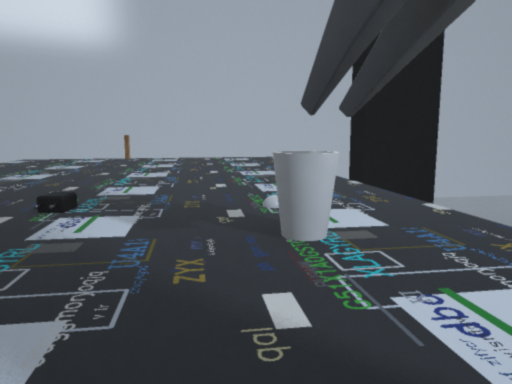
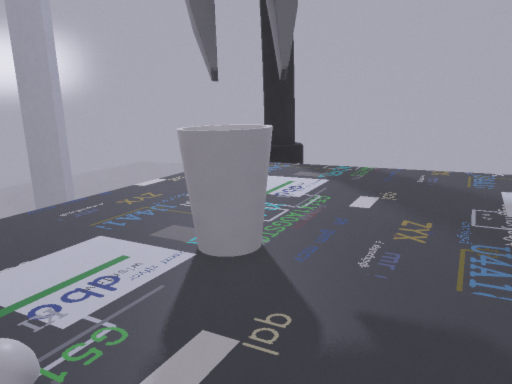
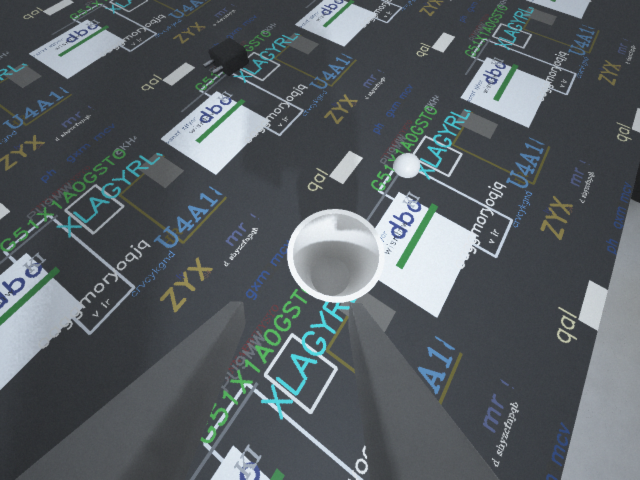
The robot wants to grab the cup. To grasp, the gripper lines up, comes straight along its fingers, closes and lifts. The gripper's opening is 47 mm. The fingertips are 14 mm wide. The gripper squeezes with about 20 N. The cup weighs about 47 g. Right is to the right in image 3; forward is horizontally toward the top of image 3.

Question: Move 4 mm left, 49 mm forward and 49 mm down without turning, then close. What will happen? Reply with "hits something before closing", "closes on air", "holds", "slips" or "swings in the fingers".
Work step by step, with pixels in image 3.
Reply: Open fingertips: [267, 245] and [332, 245]
Their height above the table: 69 mm
Way in: clear.
The fingers overlap it by 23 mm from their tips.
Width at the pads: 7 mm
Once gripped, the pads press on it about 10° from head-on.
Weight: about 47 g
Center of mass: [332, 267]
The pads can hold that.
Answer: holds
